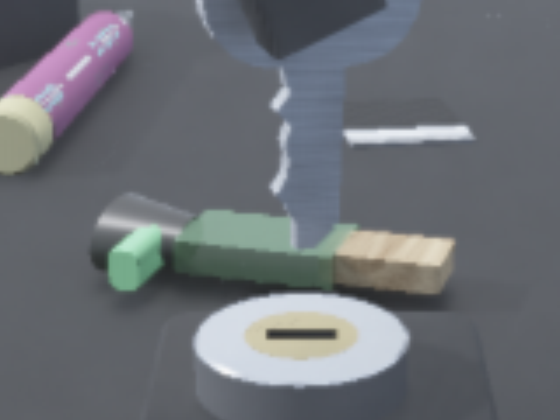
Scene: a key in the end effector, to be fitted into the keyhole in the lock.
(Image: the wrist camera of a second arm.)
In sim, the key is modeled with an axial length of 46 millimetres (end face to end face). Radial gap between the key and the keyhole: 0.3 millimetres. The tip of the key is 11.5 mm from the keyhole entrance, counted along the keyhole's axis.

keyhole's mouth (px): [301, 334]
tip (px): [302, 245]
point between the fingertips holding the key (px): [303, 11]
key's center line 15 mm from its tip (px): [306, 121]
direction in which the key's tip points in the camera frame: [-0.05, 0.91, 0.41]
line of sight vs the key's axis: 67.9°
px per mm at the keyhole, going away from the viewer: 3.5
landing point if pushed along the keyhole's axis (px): [303, 334]
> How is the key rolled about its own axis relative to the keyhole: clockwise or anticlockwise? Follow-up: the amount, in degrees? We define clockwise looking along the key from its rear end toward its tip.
anticlockwise, 16.7°
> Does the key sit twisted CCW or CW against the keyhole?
It sits twisted 16.7° CCW.
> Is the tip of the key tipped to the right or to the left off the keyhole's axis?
left
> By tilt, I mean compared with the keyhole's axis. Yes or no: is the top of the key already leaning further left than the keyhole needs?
no
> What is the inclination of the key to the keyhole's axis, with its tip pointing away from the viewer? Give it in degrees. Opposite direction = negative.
1.0
